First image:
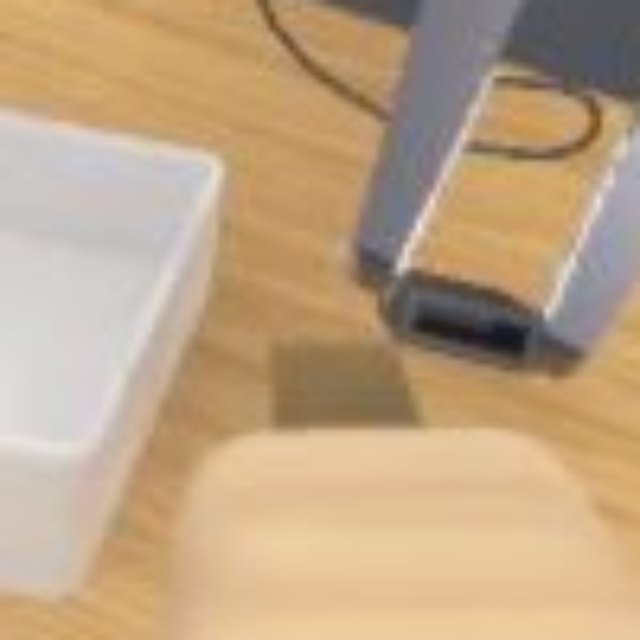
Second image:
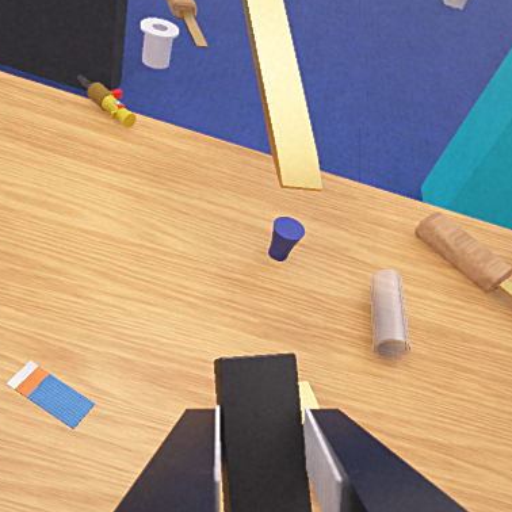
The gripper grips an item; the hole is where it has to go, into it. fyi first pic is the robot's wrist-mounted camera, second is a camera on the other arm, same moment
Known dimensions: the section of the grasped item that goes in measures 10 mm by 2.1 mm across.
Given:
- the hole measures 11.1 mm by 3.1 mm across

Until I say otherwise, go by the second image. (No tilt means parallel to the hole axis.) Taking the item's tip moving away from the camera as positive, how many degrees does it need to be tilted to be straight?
4°
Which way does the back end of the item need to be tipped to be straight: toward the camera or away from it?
The back end needs to be tipped toward the camera.
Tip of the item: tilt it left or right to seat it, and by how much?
Left by 5°
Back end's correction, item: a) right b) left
a
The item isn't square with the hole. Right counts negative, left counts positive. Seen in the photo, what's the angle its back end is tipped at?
5°
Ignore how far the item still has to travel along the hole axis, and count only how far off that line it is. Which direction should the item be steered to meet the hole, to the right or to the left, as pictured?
It should be steered to the left.
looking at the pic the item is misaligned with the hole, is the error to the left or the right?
to the right
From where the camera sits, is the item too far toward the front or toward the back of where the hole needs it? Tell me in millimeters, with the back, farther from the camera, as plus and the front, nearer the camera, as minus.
+7.2 mm
